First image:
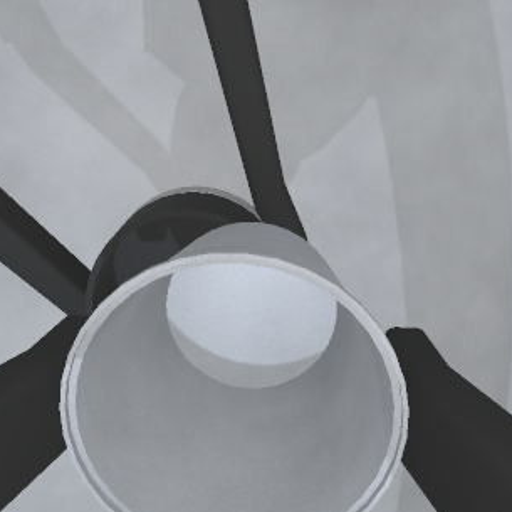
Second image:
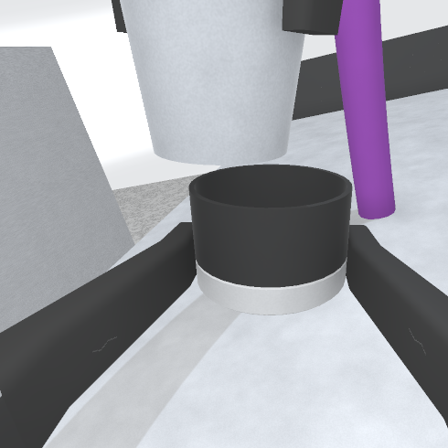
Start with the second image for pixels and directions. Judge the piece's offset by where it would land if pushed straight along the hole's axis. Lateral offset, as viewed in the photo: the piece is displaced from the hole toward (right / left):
Left
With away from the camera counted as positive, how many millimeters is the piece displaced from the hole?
8.1 mm
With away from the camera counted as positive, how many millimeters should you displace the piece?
-8.1 mm
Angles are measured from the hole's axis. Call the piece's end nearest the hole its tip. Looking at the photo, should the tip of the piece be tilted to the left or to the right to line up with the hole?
To the right.
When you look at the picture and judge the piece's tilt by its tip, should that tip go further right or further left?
The tip should go further right.
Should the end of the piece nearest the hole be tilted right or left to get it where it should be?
right
